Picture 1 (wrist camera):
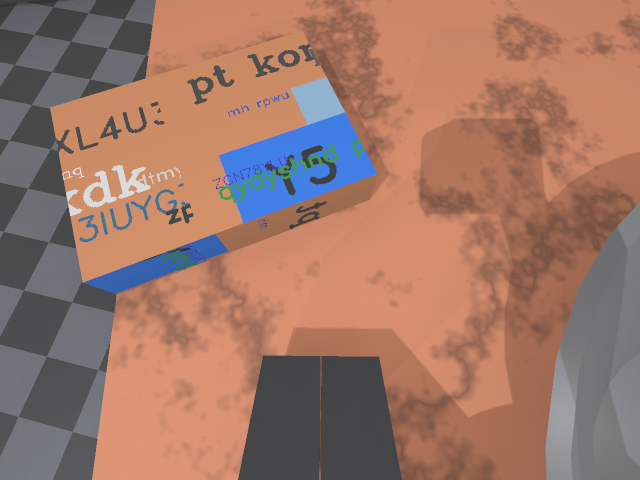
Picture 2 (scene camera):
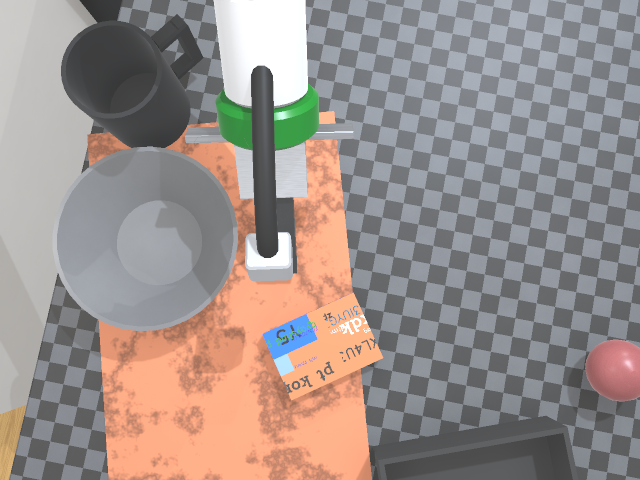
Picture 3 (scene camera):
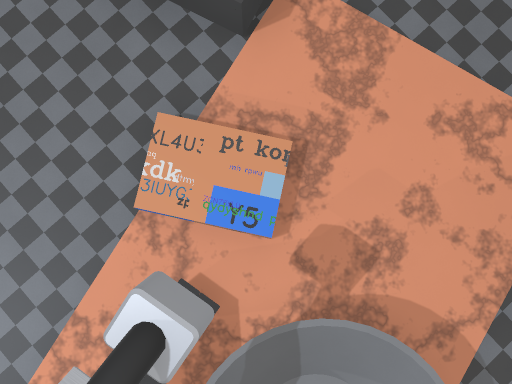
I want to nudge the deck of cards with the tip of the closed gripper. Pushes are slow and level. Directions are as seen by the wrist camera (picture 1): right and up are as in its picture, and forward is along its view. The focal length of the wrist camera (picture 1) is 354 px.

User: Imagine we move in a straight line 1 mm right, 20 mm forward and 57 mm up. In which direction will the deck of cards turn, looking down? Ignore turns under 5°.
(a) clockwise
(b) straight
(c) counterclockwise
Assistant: c

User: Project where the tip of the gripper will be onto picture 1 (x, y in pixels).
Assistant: (323, 167)
